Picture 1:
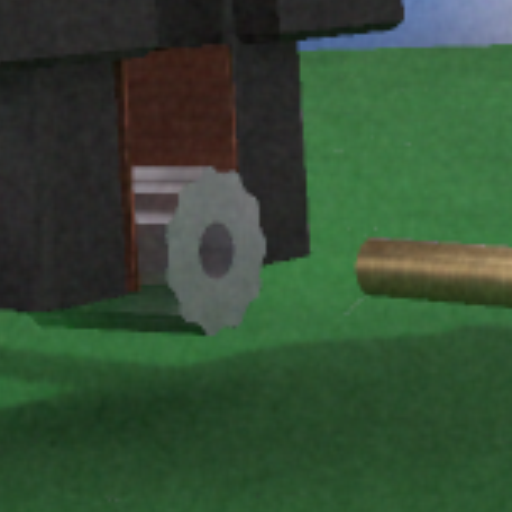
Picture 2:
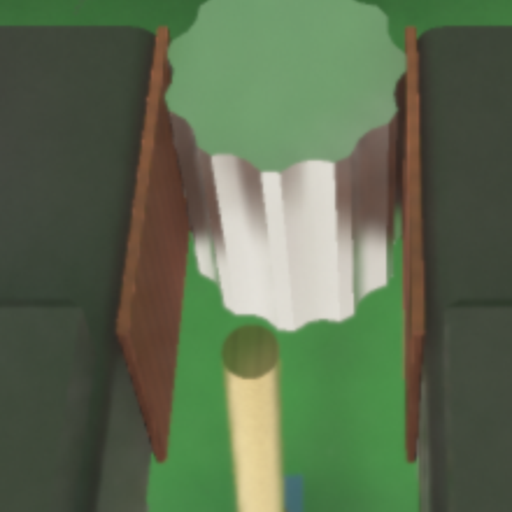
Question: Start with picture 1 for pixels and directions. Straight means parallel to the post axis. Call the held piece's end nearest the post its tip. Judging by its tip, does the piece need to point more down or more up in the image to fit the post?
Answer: down
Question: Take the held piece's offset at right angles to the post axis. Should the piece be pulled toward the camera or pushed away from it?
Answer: pulled
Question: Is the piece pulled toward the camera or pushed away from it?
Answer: pushed
